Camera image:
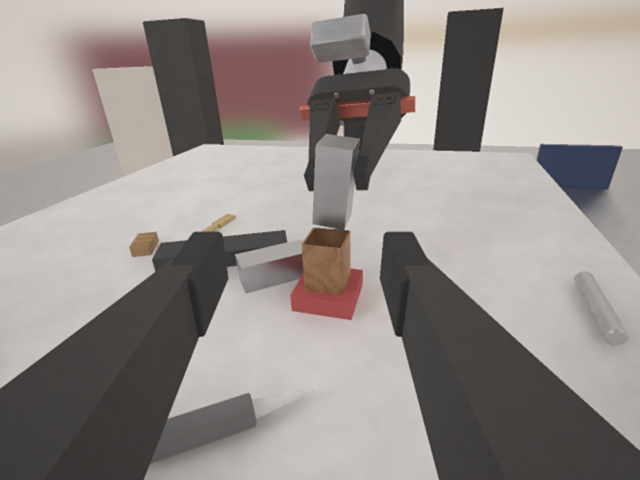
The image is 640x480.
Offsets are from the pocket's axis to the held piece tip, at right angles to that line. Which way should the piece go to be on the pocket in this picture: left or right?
left

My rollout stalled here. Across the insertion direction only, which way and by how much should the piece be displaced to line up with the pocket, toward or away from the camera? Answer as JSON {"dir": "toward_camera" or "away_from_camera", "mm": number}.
{"dir": "toward_camera", "mm": 19.2}

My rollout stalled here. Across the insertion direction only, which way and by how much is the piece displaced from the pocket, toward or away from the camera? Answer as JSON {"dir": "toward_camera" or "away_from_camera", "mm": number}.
{"dir": "away_from_camera", "mm": 19.2}

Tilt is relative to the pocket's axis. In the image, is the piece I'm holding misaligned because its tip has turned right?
No

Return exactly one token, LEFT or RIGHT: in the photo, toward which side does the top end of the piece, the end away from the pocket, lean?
RIGHT

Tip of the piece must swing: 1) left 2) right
2

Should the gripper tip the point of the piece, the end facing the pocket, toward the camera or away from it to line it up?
Toward the camera

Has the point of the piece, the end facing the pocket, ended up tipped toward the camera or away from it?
Away from it

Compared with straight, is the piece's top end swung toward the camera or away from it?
The top end is swung toward the camera.
